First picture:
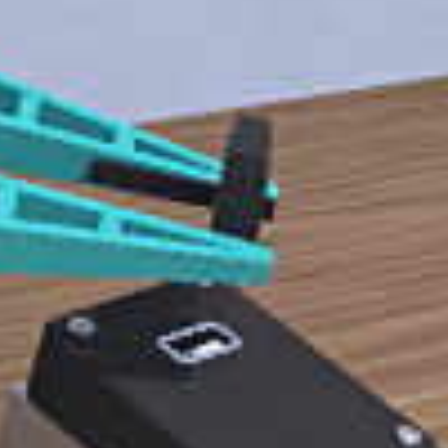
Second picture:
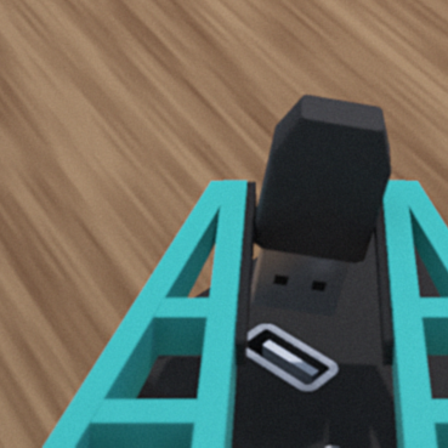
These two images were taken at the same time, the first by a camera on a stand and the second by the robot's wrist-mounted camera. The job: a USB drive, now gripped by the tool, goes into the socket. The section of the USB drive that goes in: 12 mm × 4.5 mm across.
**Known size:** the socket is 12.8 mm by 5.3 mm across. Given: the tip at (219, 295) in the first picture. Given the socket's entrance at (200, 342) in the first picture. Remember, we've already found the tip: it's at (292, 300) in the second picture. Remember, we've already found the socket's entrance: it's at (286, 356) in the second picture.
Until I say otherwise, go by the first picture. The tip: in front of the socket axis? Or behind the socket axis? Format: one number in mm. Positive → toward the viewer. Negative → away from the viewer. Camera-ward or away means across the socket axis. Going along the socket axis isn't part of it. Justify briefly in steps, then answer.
The first picture: tip at (219, 295), socket at (200, 342)
The second picture: tip at (292, 300), socket at (286, 356)
Let g be the gap along the axis, d the offset away from the first picture's camera, and s the offset to the right in the first picture
s ≈ 0.7 mm
In the first picture it looks 8.3 mm out along the axis: 0.86 g + 0.52 d = 8.3
In the second picture it looks 0.5 mm across the axis (right is positive): -0.99 d + 0.1 s = 0.5
Solving: g = 9.9 mm, d = -0.4 mm
=> 0.4

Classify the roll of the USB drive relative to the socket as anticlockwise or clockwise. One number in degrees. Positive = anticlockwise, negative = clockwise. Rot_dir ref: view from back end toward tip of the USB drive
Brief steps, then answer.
Across its tip, its midline runs from (206, 293) to (233, 298)
Matched to the socket, that would run from (210, 288) to (229, 303)
So it's rolled about 41° anticlockwise
=> 41

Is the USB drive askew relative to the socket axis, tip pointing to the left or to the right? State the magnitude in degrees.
5 degrees right

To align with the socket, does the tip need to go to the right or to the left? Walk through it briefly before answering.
Tip at (219, 295), socket at (200, 342)
Gap along the axis ≈ 9.9 mm
Pushed straight in, it lands at (203, 345)
Its miss has a component of 3.9 px to the right
Scale that way ≈ 5.96 px/mm
Offset = 3.9 / 5.96 = 0.7 mm
=> Left

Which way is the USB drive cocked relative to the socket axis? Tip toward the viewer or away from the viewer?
Away

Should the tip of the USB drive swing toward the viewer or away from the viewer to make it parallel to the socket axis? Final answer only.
Toward

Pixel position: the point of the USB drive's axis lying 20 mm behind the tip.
(239, 201)

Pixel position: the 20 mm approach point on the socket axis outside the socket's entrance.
(233, 242)

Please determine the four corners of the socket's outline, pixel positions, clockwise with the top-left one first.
(163, 342), (214, 325), (236, 342), (185, 360)

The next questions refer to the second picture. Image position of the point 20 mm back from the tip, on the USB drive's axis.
(320, 194)

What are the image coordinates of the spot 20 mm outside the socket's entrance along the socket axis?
(291, 245)

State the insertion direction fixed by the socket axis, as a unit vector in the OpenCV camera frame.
[-0.05, 0.86, 0.51]

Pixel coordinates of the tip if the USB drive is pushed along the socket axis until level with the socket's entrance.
(290, 353)
